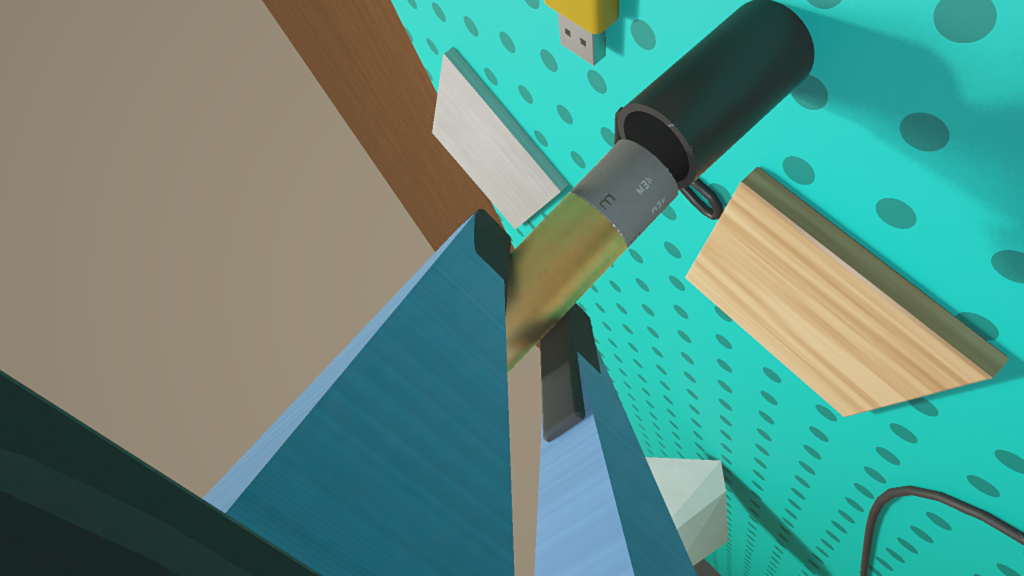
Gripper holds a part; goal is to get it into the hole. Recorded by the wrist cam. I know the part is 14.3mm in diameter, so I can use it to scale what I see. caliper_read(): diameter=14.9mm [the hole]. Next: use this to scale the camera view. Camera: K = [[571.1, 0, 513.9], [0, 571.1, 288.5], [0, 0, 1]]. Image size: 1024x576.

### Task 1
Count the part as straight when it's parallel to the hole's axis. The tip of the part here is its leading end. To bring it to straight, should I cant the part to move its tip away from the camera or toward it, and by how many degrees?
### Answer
Tip away from the camera, 8°

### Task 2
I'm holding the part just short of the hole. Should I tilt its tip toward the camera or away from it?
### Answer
Away from the camera.

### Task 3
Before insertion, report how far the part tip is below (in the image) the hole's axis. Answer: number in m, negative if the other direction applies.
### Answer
+0.0019

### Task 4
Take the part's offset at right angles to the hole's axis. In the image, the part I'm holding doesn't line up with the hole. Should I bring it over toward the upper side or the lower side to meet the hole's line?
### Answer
upper

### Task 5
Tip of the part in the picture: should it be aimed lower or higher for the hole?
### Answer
lower

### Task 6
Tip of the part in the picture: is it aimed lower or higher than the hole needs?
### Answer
higher

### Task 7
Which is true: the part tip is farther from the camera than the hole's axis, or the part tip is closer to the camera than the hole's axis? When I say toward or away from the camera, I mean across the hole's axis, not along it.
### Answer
farther

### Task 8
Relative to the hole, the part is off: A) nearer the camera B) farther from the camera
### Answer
B
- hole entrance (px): [655, 147]
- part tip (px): [648, 167]
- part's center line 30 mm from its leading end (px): [532, 289]
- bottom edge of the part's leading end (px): [677, 195]
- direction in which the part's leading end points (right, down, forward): [0.69, -0.72, 0.03]
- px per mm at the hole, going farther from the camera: 3.0
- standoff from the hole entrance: 0.0021 m
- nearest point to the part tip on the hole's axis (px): [647, 155]
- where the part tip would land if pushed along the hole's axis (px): [656, 160]
